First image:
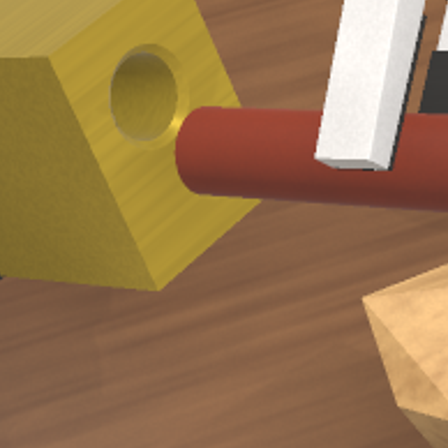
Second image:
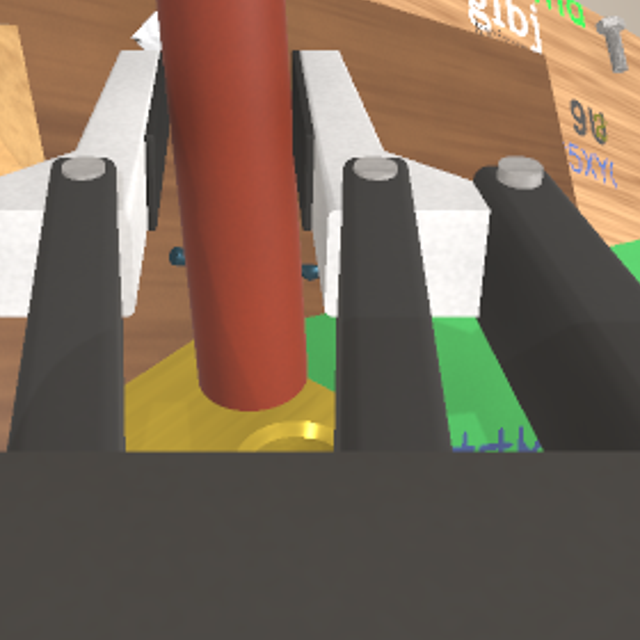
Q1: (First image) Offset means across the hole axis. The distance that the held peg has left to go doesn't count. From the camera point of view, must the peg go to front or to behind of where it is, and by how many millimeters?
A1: To front, 5 mm

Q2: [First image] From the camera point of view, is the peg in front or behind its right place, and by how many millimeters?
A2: Behind, 5 mm

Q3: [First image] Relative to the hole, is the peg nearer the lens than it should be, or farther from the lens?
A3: Farther

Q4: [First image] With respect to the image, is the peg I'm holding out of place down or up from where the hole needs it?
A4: down

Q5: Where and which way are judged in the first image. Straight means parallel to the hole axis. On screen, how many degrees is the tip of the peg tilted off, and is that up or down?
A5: 2°, up

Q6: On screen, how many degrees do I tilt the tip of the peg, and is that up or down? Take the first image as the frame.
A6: 2°, down

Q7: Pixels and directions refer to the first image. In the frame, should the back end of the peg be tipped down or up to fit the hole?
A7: up

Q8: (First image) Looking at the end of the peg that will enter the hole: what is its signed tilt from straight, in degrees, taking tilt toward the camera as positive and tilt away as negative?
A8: 6°

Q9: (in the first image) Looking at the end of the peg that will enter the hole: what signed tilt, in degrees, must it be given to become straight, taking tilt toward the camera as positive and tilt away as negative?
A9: -6°
